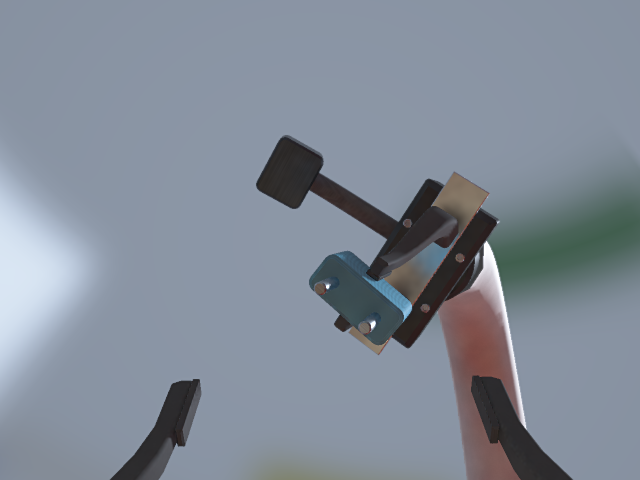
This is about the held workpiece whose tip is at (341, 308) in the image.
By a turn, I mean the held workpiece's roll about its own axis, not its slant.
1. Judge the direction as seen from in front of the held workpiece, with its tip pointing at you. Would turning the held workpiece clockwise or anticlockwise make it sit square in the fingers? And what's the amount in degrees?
Anticlockwise, 6°
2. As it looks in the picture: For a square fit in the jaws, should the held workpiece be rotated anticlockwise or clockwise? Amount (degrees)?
Anticlockwise, 6°
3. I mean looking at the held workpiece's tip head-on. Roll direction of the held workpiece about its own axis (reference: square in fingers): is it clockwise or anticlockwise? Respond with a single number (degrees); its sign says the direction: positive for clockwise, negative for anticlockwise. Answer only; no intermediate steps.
+6
